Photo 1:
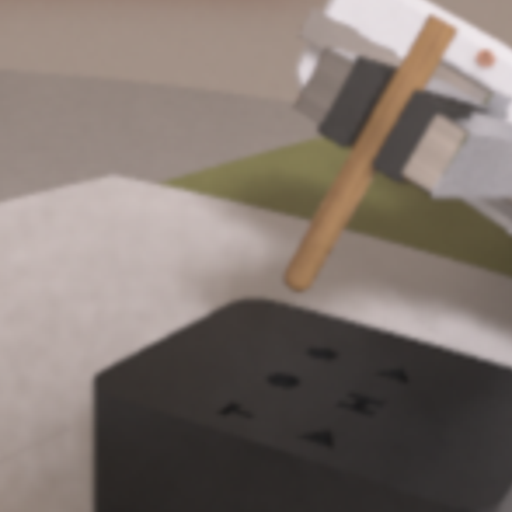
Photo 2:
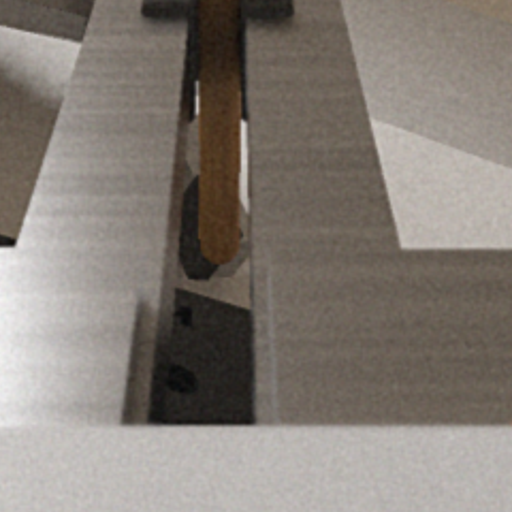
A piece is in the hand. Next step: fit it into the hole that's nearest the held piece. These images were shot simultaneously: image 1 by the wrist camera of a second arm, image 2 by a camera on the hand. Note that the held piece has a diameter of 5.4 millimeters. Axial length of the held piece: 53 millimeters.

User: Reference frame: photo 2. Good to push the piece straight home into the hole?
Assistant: No. Swing the piece's top 18° to the right and 13° away from the viewer, pivoting on its tip. Then slide it straight in.

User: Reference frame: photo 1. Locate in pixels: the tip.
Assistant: (292, 289)

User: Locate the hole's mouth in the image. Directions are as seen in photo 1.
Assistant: (283, 380)

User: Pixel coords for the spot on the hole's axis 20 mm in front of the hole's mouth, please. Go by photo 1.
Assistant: (293, 276)

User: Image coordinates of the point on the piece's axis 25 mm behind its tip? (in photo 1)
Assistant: (360, 167)

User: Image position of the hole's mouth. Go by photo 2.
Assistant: (176, 378)

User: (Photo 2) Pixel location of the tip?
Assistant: (220, 260)

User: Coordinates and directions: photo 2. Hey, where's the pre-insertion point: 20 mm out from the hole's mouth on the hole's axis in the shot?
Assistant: (226, 246)

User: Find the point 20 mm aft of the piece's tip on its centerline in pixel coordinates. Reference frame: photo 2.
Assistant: (219, 126)

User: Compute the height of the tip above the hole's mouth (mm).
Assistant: 17.7

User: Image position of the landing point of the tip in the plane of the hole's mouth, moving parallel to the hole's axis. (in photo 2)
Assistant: (176, 376)

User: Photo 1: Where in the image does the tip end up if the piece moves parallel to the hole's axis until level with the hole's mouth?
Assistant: (282, 381)
